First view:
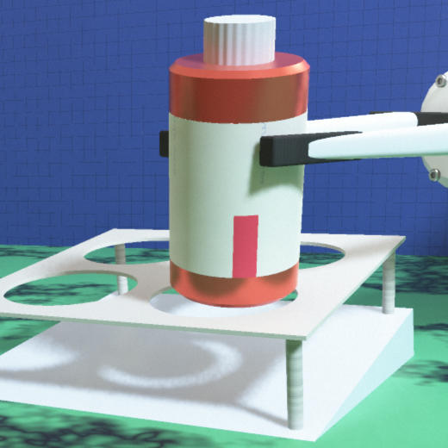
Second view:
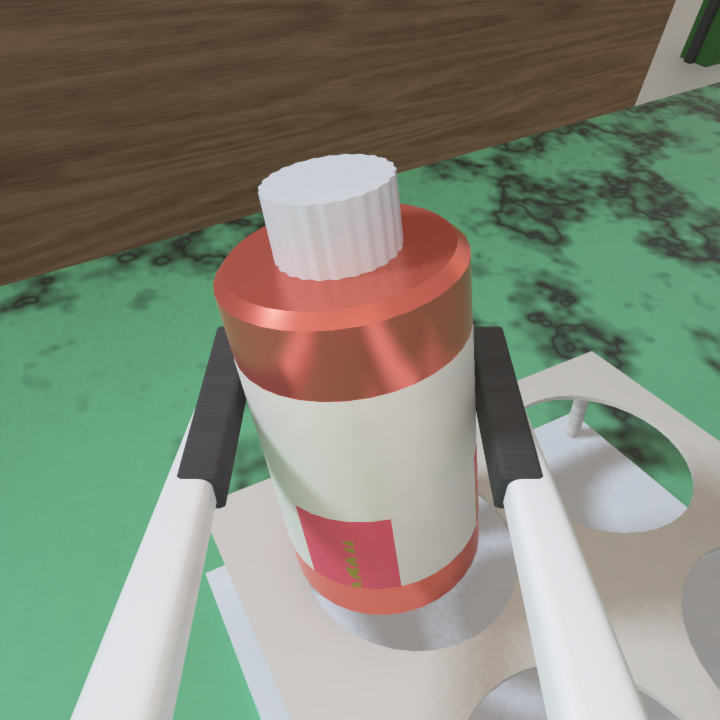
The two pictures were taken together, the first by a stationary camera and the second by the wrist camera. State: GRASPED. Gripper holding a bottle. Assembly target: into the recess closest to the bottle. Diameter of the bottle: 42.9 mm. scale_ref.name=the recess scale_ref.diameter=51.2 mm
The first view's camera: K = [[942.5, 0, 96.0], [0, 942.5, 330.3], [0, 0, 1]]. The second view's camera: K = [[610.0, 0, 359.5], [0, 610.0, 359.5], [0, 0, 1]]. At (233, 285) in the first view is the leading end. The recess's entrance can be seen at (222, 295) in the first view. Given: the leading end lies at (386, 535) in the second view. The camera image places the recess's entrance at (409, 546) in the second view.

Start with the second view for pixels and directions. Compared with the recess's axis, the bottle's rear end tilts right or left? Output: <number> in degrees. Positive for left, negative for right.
+7.7
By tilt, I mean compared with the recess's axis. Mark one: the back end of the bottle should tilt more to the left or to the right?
right
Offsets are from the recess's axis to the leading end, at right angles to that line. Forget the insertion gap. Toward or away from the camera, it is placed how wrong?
Too much toward the camera
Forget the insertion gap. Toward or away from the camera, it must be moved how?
Away from the camera
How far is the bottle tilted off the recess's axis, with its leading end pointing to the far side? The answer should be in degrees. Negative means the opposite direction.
-1.0
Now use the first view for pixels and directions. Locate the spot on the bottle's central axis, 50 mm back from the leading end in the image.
(236, 138)
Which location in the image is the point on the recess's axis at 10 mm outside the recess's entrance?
(221, 267)
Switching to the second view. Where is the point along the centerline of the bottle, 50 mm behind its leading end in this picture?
(358, 366)
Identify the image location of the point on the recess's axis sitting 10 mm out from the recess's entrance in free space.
(411, 519)
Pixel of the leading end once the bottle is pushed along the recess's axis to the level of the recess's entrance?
(386, 546)
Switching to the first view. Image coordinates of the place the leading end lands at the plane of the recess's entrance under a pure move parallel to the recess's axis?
(233, 298)
